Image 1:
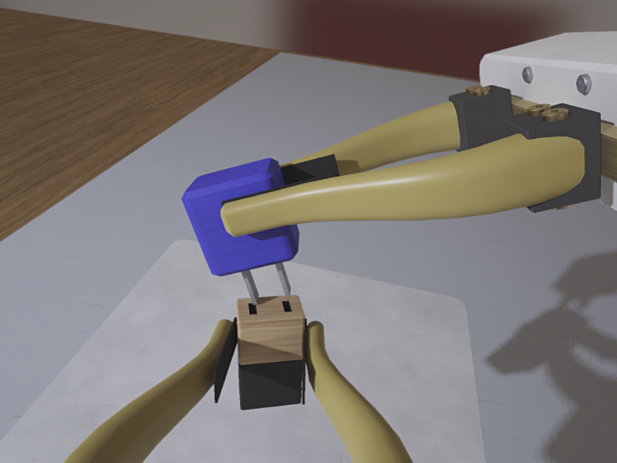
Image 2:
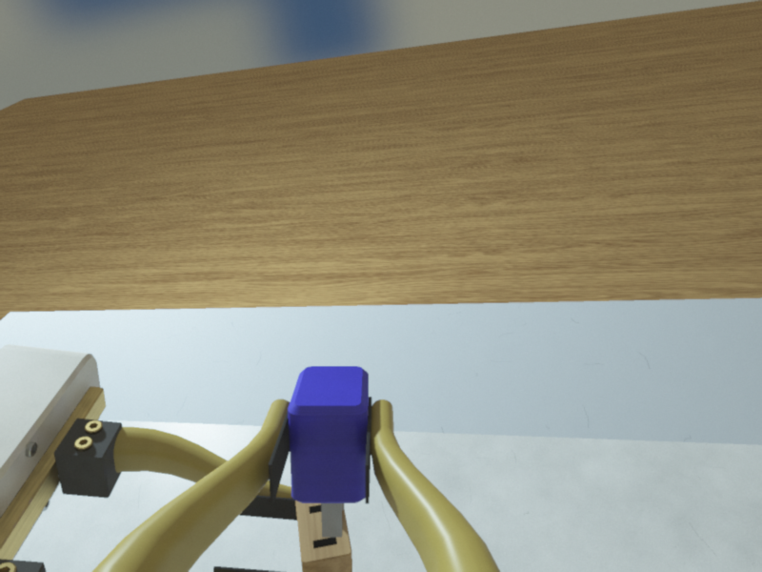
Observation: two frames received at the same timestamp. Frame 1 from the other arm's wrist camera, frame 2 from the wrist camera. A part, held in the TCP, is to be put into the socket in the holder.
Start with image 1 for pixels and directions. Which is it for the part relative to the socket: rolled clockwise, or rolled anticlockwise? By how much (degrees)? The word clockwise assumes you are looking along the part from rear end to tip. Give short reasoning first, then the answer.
Across its tip, its midline runs from [254, 301] to [290, 292]
Matched to the socket, that would run from [254, 303] to [290, 291]
So it's rolled about 12° clockwise
=> Clockwise, 12°
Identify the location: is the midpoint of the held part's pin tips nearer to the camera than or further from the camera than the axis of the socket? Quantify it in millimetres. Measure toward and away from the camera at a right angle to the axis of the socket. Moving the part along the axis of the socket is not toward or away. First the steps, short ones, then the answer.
Image 1: tip at [272, 297], socket at [269, 307]
Image 2: tip at [333, 522], socket at [322, 524]
Let g be the gap along the axis, d the offset away from image 1's camera, and s the offset to the right in image 1
s ≈ 1.0 mm
In image 1 it looks 3.9 mm out along the axis: 0.84 g + 0.55 d = 3.9
In image 2 it looks 3.7 mm across the axis (right is positive): 1.0 d - 0.05 s = 3.7
Solving: g = 2.2 mm, d = 3.8 mm
=> Further, 3.8 mm
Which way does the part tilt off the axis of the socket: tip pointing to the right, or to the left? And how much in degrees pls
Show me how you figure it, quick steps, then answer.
Tip at [272, 297]
30 mm back along its center line: [247, 225]
If it were straight, that would be at [273, 223]
The difference has a component of 25.6 px to the left
At about 2.88 px/mm, that's 25.6 / 2.88 = 8.9 mm
Its rear end leans asin(8.9 / 30) = 17° that way, so its tip points to the right
=> Right, 17°
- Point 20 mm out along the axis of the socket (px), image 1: [270, 259]
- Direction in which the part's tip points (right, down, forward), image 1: [0.26, 0.89, 0.38]
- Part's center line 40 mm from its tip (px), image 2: [331, 412]
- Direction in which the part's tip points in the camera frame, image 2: [-0.01, 0.97, 0.26]
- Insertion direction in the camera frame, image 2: [-0.02, 0.85, 0.53]
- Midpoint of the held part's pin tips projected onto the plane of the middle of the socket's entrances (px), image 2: [333, 526]
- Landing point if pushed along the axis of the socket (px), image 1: [272, 301]
